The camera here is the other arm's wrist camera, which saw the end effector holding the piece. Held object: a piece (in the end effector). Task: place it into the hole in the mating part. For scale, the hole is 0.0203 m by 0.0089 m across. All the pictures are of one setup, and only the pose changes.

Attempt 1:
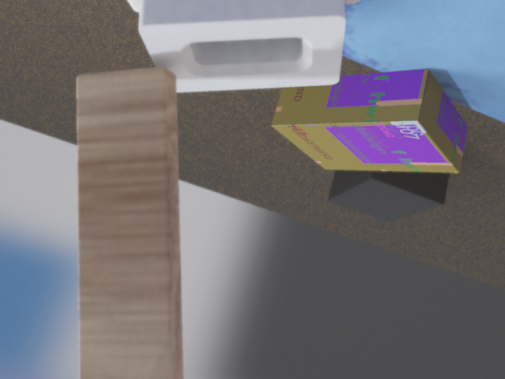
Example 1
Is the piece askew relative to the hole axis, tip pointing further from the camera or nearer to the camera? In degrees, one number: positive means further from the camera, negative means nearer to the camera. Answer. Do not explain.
-16
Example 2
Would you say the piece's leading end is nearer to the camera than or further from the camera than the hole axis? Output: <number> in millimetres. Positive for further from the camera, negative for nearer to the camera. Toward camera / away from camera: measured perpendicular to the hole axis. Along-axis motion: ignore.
+5.6
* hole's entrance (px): [248, 58]
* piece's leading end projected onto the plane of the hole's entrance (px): [127, 67]
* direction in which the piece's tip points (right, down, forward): [-0.04, -1.00, 0.09]
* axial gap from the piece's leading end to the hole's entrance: 1.3 mm

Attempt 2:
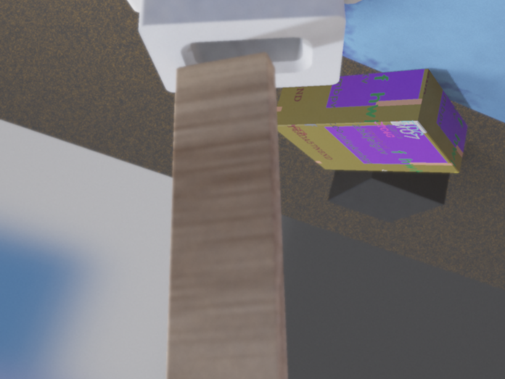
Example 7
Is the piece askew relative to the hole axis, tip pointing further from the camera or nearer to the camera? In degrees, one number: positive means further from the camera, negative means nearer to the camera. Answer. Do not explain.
0
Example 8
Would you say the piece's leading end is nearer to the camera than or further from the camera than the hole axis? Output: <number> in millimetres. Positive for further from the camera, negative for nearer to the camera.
0.0
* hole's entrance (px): [248, 58]
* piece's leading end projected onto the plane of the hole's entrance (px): [225, 57]
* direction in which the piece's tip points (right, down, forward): [-0.05, -0.93, 0.36]
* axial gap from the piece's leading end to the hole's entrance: 1.7 mm

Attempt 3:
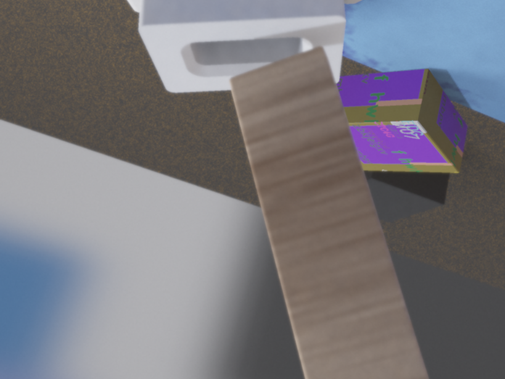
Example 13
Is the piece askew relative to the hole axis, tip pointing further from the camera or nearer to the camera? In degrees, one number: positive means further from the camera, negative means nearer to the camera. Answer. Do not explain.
-5
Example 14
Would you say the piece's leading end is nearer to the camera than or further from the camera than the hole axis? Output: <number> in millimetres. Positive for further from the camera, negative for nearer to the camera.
-4.2
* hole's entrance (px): [248, 58]
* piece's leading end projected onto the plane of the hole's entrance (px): [277, 44]
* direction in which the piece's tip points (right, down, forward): [-0.26, -0.93, 0.27]
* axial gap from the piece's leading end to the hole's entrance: 4.5 mm

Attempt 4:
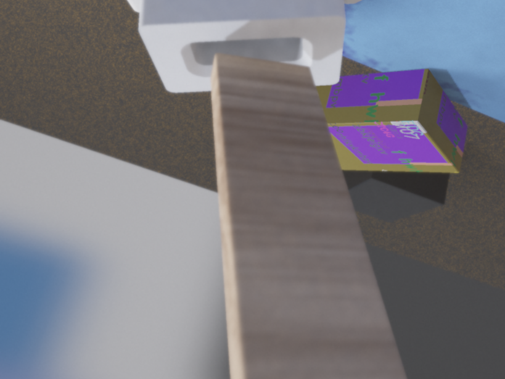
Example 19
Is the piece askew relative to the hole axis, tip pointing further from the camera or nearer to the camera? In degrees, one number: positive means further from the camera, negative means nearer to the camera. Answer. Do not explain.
+27
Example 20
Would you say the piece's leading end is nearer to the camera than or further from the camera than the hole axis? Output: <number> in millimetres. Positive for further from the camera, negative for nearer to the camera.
-1.4
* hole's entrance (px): [248, 58]
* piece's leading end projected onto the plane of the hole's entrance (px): [259, 53]
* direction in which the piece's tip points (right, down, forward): [-0.15, -0.66, 0.74]
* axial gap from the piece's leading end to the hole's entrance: 3.7 mm

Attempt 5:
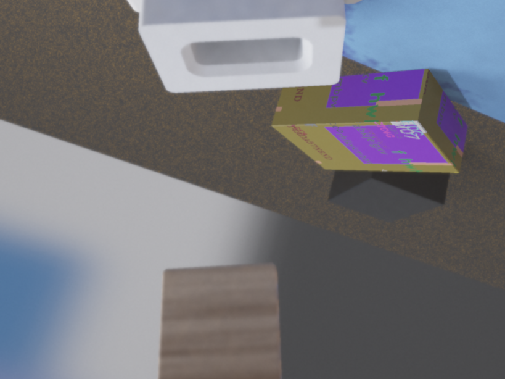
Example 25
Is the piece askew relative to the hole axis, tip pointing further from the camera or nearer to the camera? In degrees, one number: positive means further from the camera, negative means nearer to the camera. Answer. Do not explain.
+4
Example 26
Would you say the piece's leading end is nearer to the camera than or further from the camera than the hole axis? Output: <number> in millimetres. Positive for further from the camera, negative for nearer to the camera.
-1.0
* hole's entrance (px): [248, 58]
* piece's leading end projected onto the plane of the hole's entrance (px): [221, 55]
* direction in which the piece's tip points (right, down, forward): [-0.05, -0.91, 0.42]
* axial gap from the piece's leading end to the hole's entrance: 38.6 mm
